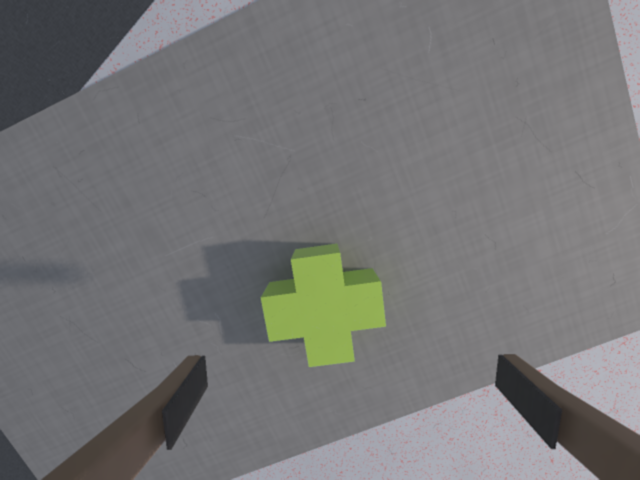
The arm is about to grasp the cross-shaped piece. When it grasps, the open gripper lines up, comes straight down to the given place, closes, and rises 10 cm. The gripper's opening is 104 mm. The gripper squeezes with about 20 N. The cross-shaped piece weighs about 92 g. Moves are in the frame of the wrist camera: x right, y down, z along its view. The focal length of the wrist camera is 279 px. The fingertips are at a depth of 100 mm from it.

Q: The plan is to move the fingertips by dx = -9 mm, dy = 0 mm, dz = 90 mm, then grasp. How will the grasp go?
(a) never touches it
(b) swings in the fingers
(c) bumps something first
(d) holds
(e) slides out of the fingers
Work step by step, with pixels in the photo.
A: Open fingertips: (246, 309) and (399, 309)
Their height above the table: 13 mm
Way in: clear.
The fingers overlap it by 16 mm from their tips.
Width at the pads: 76 mm
Once gripped, the pads press on it head-on.
Weight: about 92 g
Center of mass: (323, 302), 7 mm horizontally from the middle of where it's gripped
The pads can hold that.
Answer: d
